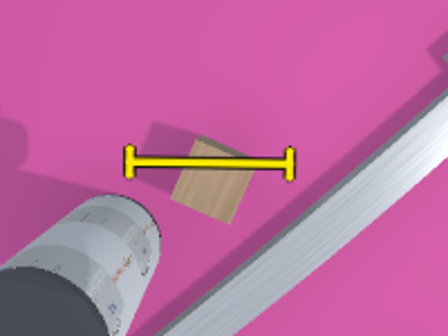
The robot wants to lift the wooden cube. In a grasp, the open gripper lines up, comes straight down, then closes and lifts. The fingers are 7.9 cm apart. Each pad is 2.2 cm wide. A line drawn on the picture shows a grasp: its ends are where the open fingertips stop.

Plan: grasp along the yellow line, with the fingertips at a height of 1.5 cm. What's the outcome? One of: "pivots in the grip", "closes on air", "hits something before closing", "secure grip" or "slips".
secure grip
